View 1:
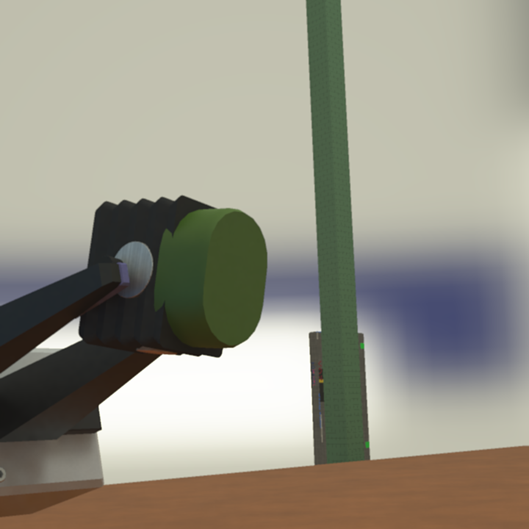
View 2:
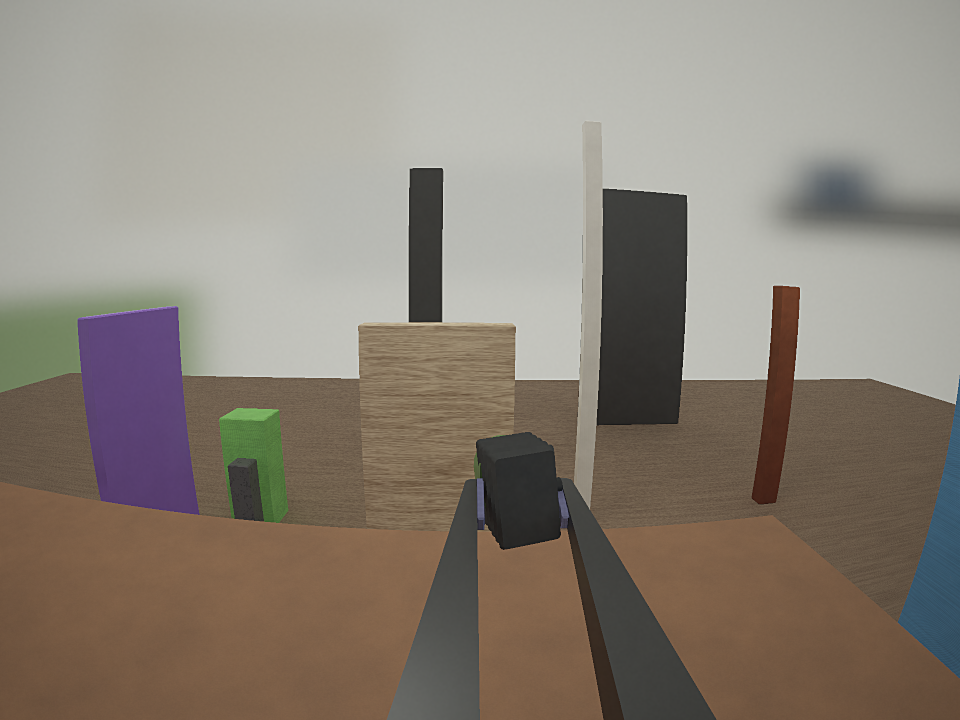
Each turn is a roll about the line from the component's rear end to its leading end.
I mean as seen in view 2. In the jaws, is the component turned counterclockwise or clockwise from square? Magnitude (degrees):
7° counterclockwise
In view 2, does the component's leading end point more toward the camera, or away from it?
Away
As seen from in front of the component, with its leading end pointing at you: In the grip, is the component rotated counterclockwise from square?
No
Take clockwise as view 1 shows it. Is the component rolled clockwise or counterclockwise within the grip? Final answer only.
Clockwise
